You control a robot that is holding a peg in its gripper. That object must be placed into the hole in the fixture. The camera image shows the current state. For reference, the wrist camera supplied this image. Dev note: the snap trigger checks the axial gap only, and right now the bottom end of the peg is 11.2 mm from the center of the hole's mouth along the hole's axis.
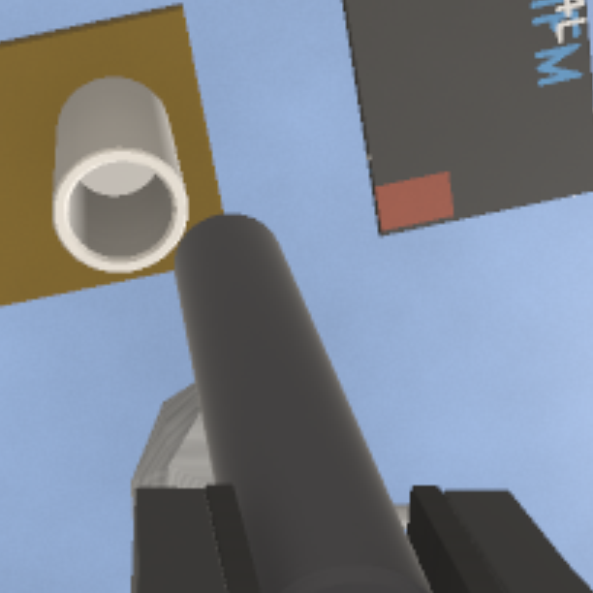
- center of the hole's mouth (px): [120, 212]
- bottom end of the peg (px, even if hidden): [227, 261]
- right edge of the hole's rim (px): [172, 202]
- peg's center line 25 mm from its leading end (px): [259, 363]
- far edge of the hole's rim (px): [129, 258]
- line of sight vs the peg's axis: 27°
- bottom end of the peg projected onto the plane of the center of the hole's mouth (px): [216, 224]
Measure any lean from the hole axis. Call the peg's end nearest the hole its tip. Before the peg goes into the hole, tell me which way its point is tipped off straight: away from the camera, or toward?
Away
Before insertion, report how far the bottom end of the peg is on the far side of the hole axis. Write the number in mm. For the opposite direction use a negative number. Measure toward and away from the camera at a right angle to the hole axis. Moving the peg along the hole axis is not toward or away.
5
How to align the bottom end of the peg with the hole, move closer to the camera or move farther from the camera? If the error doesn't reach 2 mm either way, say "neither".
closer
